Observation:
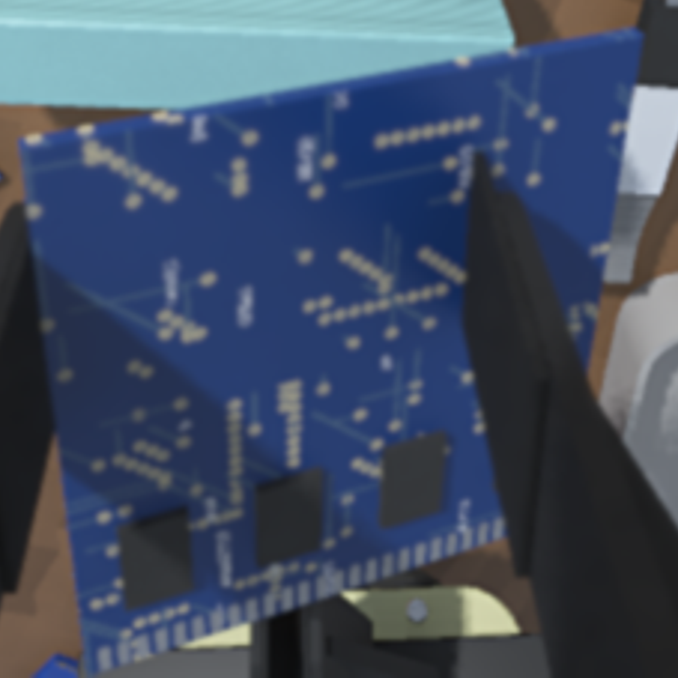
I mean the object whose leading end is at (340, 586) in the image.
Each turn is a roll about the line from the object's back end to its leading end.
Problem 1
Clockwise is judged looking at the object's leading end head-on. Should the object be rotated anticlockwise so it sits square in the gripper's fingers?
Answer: yes
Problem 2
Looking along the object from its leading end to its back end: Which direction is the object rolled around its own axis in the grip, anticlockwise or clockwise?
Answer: clockwise
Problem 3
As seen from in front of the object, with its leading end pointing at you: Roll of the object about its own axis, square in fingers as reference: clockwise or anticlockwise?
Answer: clockwise
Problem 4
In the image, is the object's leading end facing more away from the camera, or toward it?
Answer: away
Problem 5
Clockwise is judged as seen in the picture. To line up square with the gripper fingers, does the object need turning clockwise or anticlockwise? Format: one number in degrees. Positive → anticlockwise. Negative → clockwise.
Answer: -18
